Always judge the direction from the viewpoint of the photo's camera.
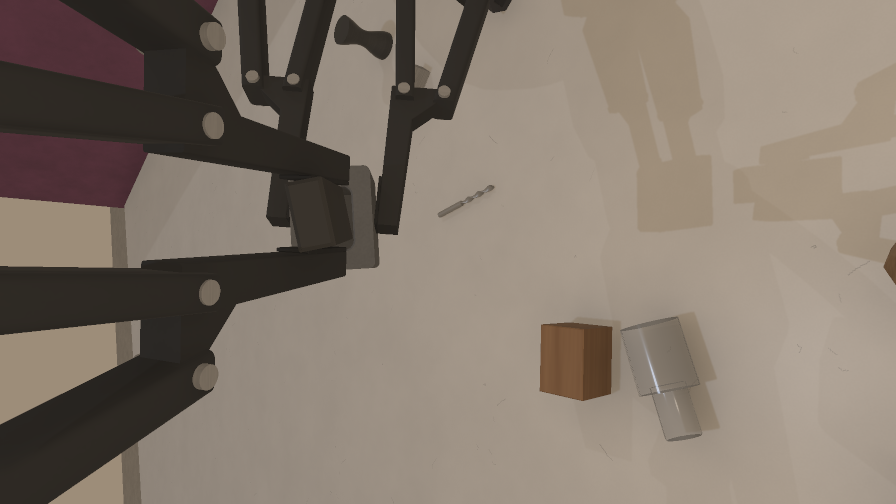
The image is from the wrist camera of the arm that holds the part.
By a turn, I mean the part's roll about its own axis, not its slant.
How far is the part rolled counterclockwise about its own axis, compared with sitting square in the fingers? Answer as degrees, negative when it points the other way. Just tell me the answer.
14
